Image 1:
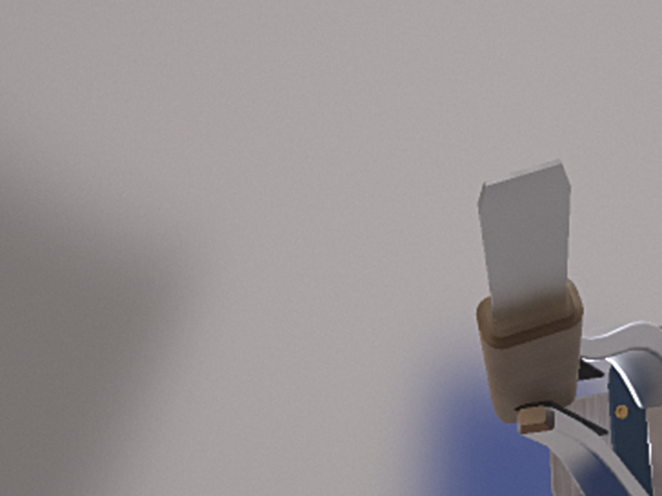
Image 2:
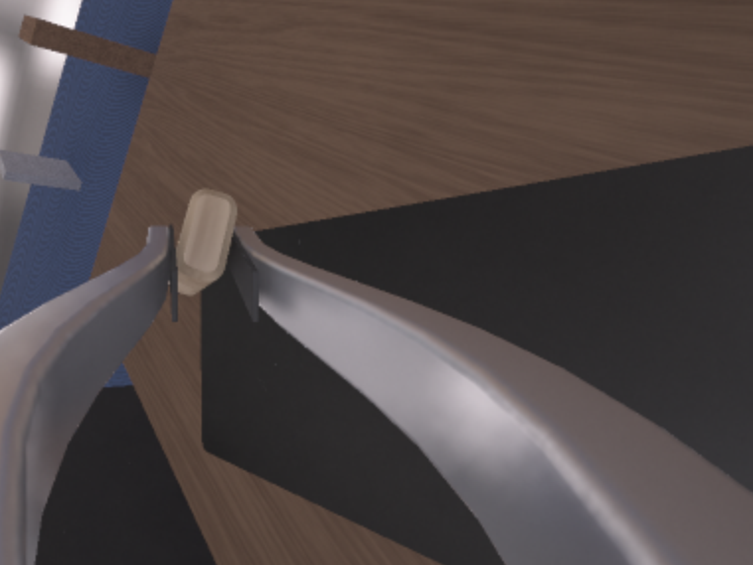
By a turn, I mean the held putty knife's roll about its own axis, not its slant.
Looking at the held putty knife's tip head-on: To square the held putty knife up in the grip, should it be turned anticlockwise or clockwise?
clockwise
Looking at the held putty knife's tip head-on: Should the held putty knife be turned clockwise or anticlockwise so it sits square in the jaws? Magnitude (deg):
clockwise, 16.6 deg
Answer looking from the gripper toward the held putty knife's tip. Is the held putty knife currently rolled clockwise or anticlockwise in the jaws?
clockwise
